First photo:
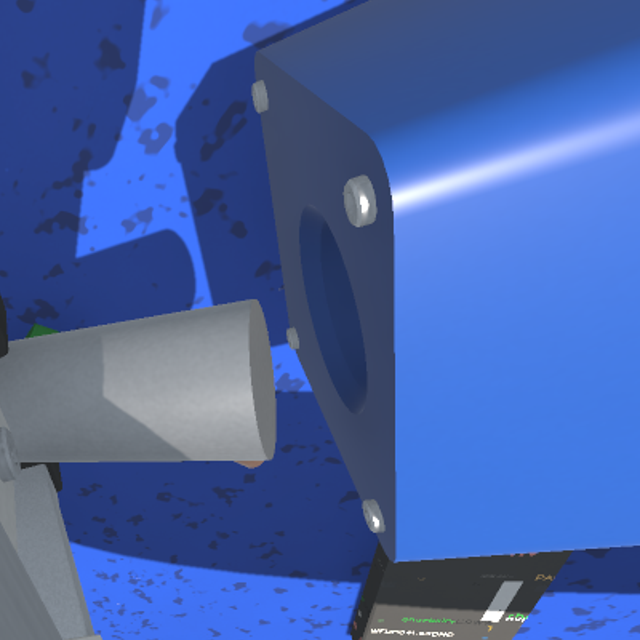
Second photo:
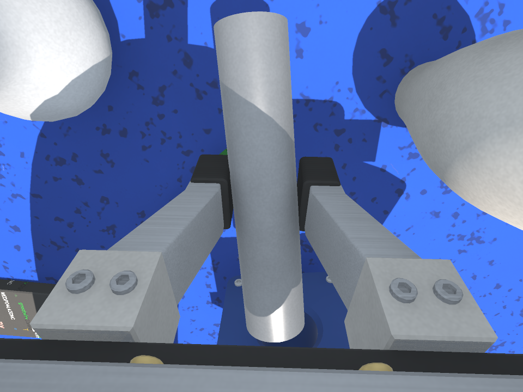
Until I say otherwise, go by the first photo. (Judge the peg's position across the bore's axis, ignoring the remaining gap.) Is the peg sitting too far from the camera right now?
No
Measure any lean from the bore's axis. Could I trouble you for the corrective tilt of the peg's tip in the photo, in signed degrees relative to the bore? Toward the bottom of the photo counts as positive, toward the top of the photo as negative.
-7.0°
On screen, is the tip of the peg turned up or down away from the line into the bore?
down
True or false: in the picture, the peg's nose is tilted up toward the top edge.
False
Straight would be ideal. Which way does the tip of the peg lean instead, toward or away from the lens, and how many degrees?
Toward the lens, 11.2°
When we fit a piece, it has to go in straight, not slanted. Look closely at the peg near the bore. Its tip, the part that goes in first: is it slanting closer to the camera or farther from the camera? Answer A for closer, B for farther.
A
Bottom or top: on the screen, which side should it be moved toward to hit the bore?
top
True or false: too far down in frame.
True
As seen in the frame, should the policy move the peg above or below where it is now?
Above
